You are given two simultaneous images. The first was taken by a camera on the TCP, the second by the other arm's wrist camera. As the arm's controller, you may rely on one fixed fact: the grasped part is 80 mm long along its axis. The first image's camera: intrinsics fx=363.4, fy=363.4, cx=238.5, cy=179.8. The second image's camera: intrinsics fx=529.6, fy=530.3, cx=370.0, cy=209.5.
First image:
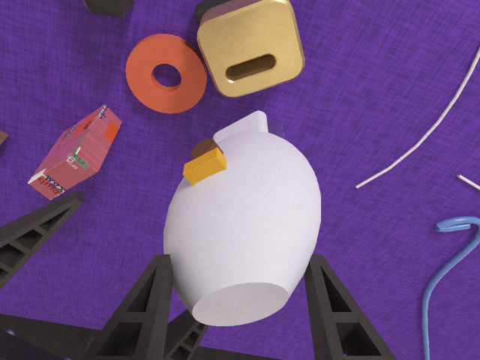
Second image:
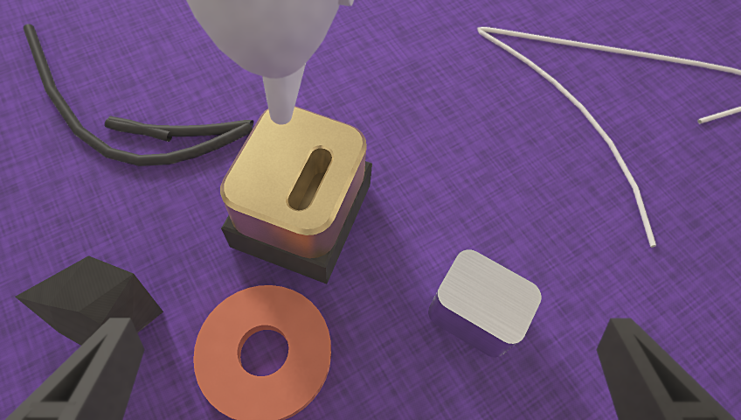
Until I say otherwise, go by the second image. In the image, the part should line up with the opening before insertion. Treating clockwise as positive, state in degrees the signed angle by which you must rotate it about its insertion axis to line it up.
+13°
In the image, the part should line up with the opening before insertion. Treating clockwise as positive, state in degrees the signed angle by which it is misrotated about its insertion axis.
-13°
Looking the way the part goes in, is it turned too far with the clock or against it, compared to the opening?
Against it
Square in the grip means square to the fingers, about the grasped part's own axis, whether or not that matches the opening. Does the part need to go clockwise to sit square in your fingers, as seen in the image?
Yes
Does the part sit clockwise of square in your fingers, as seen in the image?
No
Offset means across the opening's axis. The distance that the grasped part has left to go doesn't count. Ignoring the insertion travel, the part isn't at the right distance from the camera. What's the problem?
It's too close to the camera.
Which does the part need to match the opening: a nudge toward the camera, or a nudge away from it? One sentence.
It needs a nudge away from the camera.
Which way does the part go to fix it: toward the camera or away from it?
Away from the camera, 5.2 mm.
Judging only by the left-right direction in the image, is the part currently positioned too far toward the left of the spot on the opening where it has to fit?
Yes
